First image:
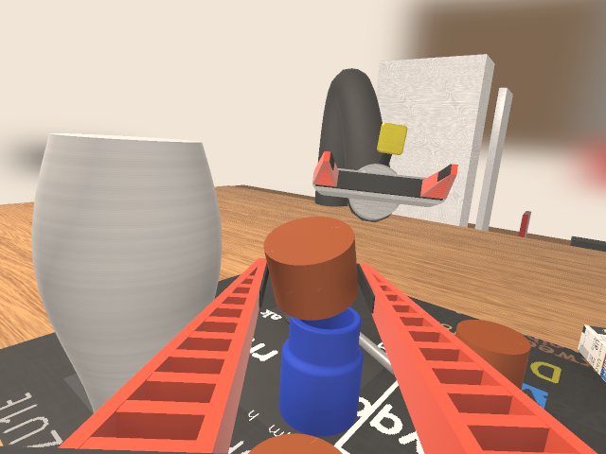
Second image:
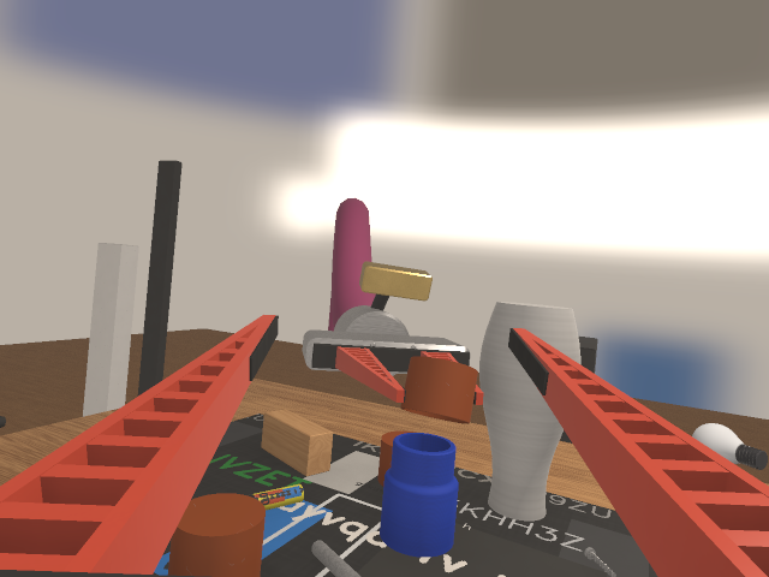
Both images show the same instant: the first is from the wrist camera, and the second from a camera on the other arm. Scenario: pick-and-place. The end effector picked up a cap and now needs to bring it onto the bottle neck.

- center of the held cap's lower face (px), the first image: (316, 290)
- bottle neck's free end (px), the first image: (325, 314)
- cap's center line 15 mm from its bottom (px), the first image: (312, 265)
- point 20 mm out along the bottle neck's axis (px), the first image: (328, 277)
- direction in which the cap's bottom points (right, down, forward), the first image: [0.13, 0.87, 0.48]
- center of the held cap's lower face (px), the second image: (434, 416)
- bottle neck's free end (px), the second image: (424, 442)
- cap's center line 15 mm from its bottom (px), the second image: (439, 390)
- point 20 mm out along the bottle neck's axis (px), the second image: (427, 407)
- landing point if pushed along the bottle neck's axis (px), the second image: (432, 440)
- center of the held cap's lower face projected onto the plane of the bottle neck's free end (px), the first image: (314, 317)
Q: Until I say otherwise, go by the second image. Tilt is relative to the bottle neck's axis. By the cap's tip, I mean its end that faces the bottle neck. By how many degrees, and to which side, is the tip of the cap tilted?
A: 5.7° to the left
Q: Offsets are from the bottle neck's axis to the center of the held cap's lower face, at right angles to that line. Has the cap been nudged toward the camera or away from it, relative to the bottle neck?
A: Away from it
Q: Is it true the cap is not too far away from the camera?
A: No
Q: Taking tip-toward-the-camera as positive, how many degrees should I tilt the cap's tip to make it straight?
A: -18.6 degrees
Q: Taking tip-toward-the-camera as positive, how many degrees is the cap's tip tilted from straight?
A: 18.6 degrees
